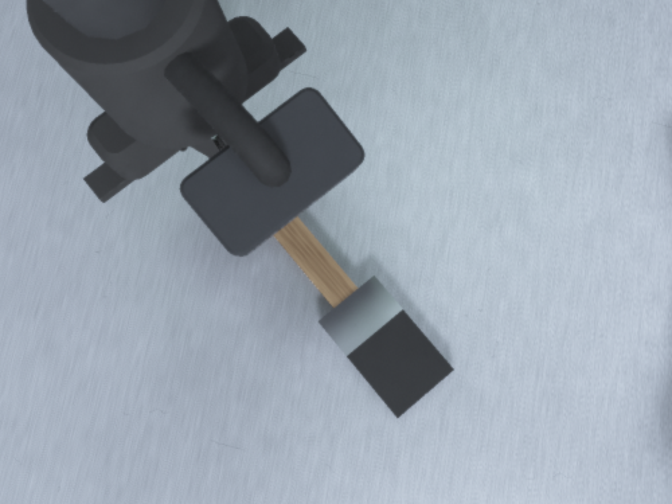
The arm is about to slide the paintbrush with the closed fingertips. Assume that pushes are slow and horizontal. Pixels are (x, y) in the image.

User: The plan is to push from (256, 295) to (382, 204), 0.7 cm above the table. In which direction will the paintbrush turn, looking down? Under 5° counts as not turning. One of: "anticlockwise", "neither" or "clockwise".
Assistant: clockwise
